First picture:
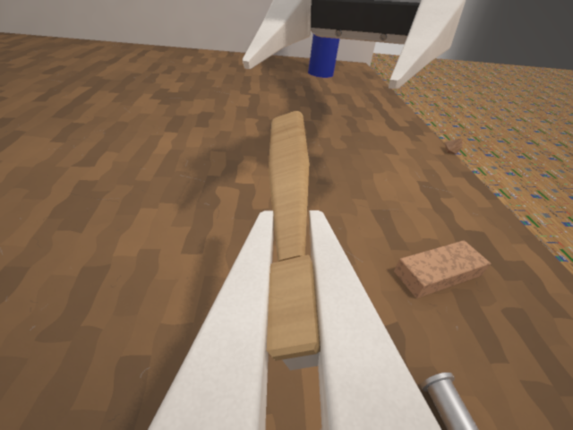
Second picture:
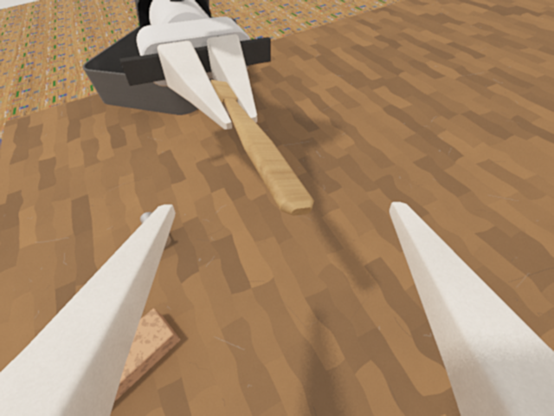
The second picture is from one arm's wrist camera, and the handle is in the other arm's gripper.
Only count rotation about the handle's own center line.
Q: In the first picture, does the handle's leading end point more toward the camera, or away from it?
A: Away
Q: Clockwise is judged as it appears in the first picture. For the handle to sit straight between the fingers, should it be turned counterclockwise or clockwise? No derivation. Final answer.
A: Clockwise
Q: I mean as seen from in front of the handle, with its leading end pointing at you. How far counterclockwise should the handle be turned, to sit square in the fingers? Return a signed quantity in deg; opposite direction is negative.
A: 18
